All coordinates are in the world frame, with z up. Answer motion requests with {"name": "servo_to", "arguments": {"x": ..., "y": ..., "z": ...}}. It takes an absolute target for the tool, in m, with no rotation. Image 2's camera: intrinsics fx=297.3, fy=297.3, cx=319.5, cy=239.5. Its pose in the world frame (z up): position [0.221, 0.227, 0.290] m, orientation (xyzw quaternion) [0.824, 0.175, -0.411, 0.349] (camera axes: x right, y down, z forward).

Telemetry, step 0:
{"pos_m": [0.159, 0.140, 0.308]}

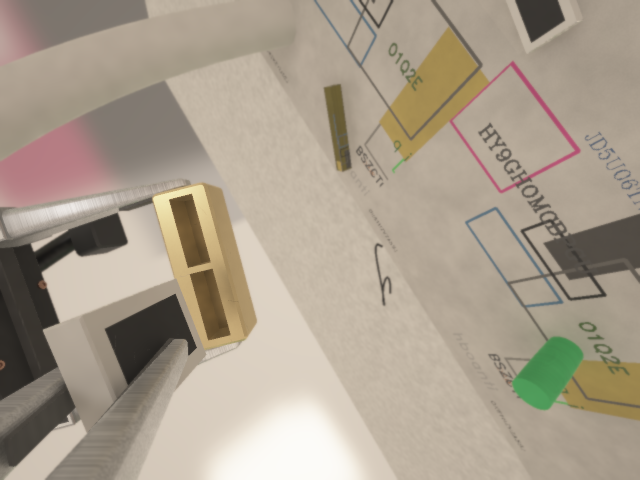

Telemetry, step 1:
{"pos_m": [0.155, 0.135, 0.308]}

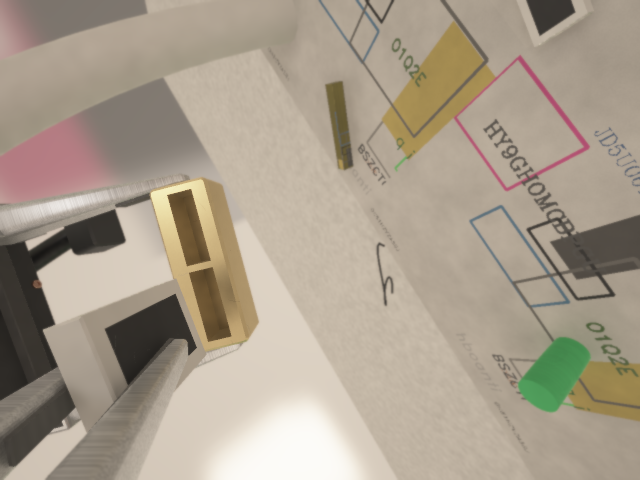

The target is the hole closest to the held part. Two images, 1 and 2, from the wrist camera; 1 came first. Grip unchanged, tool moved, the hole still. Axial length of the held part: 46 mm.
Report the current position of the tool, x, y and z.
[0.155, 0.135, 0.308]
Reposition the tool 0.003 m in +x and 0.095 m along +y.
{"name": "servo_to", "arguments": {"x": 0.158, "y": 0.230, "z": 0.308}}
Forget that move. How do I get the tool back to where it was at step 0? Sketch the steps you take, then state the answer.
Now at [0.155, 0.135, 0.308]
Move by [0.004, 0.005, 0.000]
x: 0.155 + 0.004 = 0.159
y: 0.135 + 0.005 = 0.140
z: 0.308 + 0.000 = 0.308
=> {"name": "servo_to", "arguments": {"x": 0.159, "y": 0.140, "z": 0.308}}
